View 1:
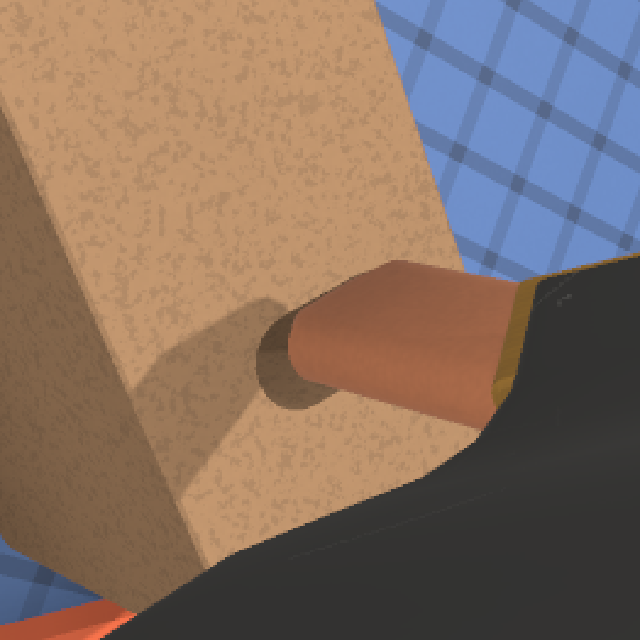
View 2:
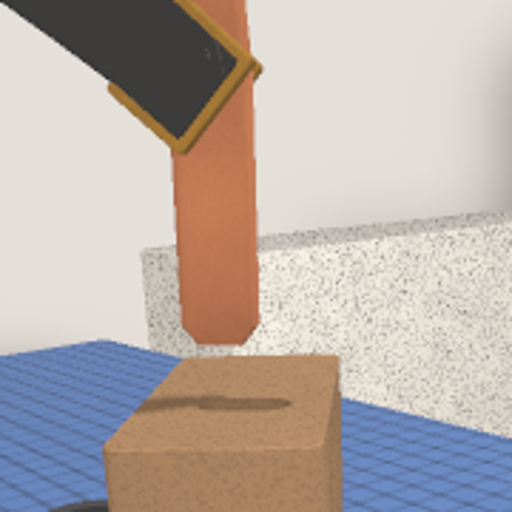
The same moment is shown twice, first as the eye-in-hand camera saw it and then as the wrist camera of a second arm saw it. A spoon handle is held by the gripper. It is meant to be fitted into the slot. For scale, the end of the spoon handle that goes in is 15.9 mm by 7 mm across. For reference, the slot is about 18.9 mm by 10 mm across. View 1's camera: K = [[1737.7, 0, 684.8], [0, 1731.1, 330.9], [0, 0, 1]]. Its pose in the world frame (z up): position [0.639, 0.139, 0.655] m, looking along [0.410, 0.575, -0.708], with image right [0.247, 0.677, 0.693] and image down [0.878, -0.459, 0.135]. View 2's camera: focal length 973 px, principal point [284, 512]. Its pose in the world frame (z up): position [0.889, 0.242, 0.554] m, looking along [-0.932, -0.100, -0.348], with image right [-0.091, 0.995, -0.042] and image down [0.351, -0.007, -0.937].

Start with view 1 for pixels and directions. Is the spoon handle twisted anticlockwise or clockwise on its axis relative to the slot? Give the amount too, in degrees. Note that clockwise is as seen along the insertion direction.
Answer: 1° anticlockwise
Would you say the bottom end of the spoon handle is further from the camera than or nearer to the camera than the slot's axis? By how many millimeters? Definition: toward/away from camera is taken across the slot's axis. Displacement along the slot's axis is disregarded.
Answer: 8.3 mm nearer
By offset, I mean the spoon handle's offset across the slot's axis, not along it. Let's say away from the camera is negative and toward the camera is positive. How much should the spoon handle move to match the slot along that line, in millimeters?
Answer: -8.3 mm
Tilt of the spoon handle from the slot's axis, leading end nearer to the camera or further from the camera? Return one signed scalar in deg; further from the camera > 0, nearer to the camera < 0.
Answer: -2
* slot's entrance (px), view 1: [336, 339]
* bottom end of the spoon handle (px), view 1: [333, 313]
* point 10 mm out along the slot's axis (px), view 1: [393, 353]
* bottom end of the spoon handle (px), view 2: [221, 343]
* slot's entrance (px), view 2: [244, 404]
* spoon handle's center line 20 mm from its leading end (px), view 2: [216, 242]
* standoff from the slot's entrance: 10.9 mm
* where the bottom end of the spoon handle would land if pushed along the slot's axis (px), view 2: [224, 396]
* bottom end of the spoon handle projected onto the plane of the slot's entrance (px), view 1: [272, 299]
